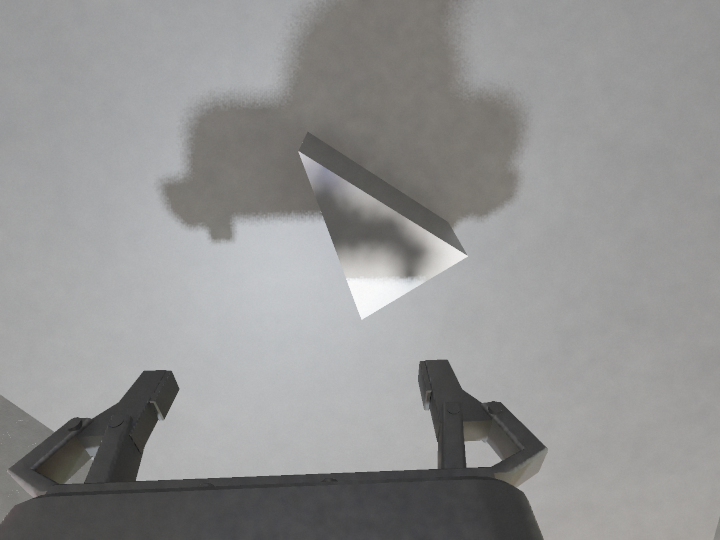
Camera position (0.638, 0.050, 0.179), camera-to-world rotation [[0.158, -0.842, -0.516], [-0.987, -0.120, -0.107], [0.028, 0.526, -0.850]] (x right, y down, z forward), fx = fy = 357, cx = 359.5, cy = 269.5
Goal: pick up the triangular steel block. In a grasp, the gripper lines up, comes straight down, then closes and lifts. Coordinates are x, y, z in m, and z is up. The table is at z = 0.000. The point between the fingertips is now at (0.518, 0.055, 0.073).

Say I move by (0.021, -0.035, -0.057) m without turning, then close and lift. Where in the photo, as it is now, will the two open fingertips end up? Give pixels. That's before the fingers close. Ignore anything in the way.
(283, 275) and (473, 269)

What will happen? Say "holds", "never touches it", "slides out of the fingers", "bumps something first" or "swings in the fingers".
slides out of the fingers
